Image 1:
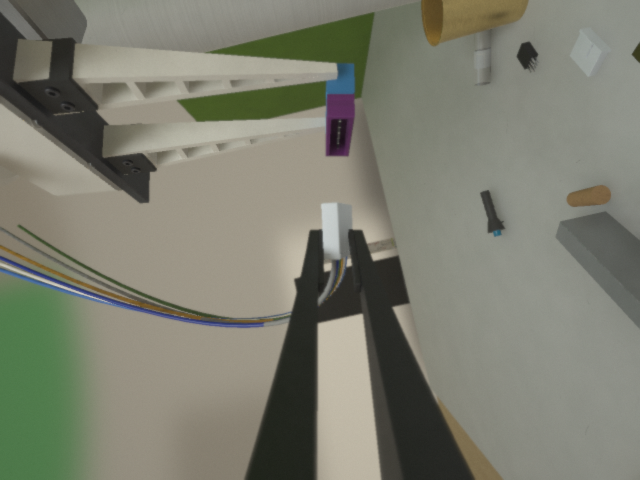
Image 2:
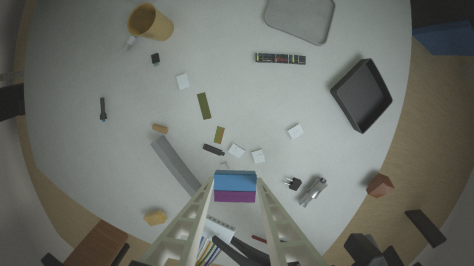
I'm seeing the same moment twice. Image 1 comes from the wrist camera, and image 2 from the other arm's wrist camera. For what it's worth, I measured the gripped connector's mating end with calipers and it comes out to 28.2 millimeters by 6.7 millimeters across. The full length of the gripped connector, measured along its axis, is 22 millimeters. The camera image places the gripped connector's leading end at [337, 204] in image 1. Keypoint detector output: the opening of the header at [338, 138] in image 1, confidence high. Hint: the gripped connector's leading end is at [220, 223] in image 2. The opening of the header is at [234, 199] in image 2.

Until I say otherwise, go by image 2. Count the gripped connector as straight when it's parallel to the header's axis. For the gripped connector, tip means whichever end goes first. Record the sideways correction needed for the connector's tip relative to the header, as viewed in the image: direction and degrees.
Left, 17°

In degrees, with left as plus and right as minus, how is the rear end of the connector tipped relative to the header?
+17°

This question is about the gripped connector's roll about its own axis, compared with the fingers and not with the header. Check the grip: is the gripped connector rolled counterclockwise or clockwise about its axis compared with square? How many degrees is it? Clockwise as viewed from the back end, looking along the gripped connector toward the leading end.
Counterclockwise, 16°

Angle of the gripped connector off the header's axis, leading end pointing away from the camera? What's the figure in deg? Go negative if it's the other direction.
-4

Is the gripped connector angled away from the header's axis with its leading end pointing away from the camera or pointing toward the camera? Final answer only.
Toward

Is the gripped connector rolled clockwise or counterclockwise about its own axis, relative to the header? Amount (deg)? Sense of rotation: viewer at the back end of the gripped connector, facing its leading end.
Counterclockwise, 16°
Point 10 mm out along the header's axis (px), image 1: [338, 161]
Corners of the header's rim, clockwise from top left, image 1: [330, 119], [350, 119], [345, 155], [329, 155]
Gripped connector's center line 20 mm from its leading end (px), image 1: [339, 251]
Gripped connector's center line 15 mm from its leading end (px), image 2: [216, 234]
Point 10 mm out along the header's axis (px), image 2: [234, 210]
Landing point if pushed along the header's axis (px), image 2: [220, 199]
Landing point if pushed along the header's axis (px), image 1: [337, 152]
